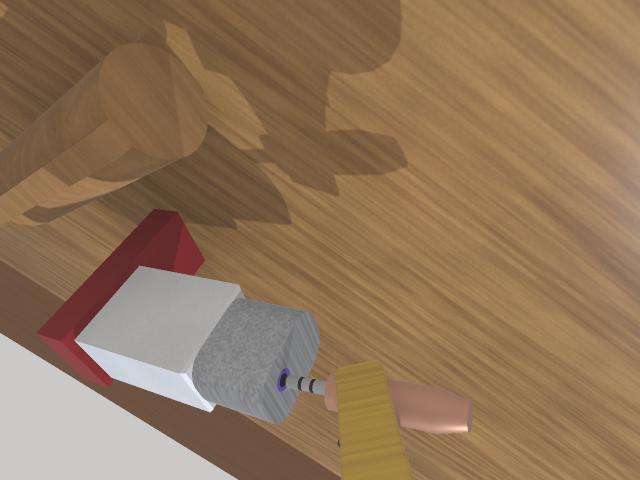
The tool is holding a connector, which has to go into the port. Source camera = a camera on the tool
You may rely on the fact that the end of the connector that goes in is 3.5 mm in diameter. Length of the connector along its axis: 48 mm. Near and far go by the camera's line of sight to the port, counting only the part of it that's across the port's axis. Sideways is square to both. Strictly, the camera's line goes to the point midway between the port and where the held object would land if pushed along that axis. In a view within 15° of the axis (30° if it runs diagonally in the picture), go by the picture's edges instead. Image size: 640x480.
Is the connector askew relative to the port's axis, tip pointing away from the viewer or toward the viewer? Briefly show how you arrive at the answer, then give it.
If it were straight, the connector would be seen about 63° from end-on
It's seen about 59° from end-on
Its back end leans 63 - 59 = 4° toward the viewer, so its tip points away from the viewer
=> Away

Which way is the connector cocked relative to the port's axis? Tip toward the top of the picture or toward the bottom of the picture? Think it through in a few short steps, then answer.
Tip at (287, 380)
30 mm back along its center line: (393, 401)
If it were straight, that would be at (394, 411)
The difference has a component of 9.0 px toward the top of the picture
At about 4.34 px/mm, that's 9.0 / 4.34 = 2.1 mm
Its back end leans asin(2.1 / 30) = 4° that way, so its tip points toward the bottom of the picture
=> Down
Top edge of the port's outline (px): (285, 372)
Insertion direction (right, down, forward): [-0.89, -0.11, 0.44]
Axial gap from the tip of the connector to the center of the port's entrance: 1.7 mm
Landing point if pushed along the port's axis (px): (282, 379)
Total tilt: 6 deg
